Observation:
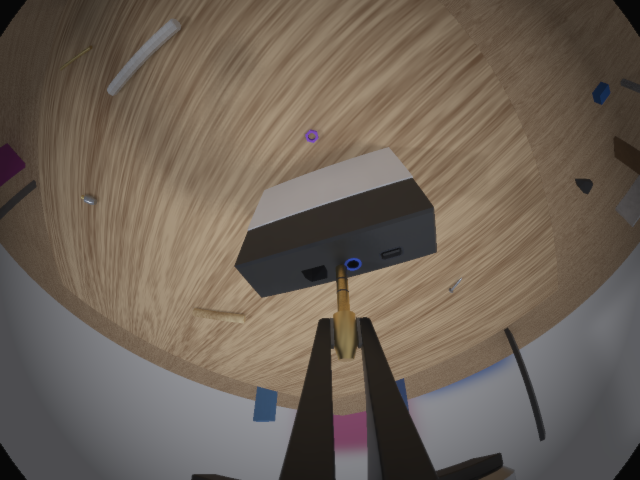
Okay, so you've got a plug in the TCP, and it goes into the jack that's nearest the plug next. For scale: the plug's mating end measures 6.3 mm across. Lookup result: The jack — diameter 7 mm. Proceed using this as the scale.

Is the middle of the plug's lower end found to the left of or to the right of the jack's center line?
left
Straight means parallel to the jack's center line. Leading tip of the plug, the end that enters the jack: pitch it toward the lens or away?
Away
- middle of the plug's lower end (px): (341, 266)
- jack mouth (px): (353, 264)
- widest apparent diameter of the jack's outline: 12 px
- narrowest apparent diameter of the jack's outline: 8 px
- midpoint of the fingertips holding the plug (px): (344, 320)
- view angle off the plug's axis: 54°
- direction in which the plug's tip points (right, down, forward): [0.00, -0.74, 0.67]
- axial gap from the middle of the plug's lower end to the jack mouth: 1.8 mm
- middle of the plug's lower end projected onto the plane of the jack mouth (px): (340, 264)
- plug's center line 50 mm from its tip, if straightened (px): (346, 348)
